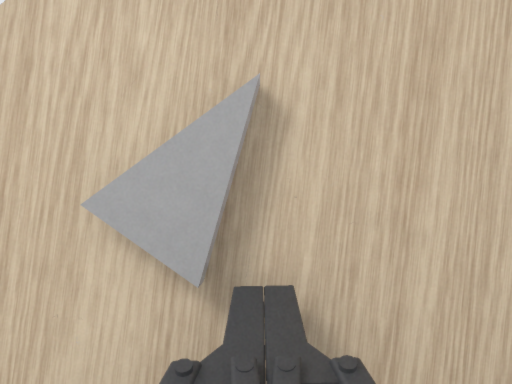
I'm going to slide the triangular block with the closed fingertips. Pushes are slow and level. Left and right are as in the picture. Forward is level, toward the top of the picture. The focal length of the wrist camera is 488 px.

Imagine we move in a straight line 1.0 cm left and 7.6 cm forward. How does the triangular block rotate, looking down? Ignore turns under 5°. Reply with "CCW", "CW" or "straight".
CCW

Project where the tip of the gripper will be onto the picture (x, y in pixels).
(234, 73)

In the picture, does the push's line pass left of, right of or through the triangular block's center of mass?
Right of it
